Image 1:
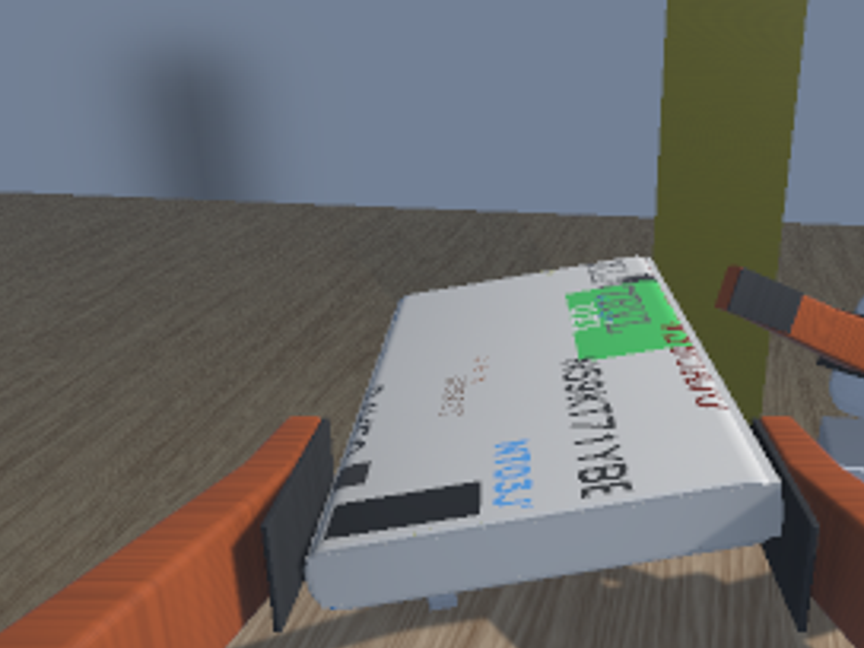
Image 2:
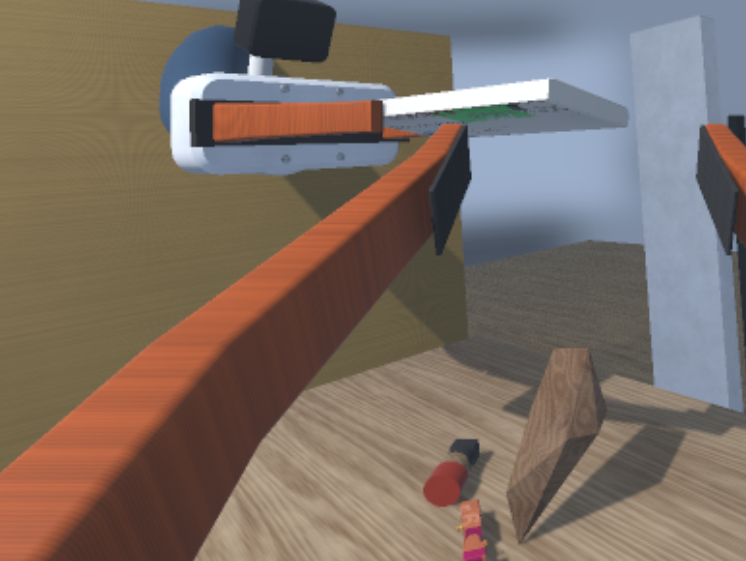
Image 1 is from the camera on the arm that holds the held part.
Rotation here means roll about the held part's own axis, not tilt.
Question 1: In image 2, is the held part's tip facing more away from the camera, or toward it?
Toward
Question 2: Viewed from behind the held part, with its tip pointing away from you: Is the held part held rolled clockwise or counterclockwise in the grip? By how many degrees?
Counterclockwise, 9°
